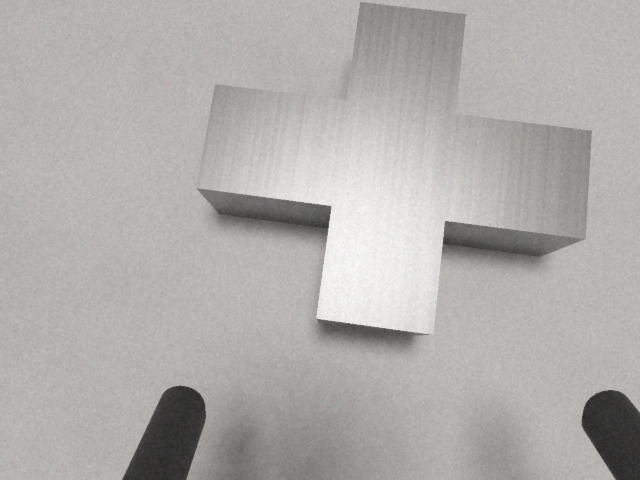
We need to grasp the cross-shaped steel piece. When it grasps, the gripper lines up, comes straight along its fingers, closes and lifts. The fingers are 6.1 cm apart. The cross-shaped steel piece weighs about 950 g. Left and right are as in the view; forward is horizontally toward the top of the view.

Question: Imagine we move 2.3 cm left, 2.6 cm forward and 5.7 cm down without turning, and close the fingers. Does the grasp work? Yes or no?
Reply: No

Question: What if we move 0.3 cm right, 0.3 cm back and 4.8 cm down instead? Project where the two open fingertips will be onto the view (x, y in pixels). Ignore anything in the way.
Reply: (258, 398) and (506, 400)
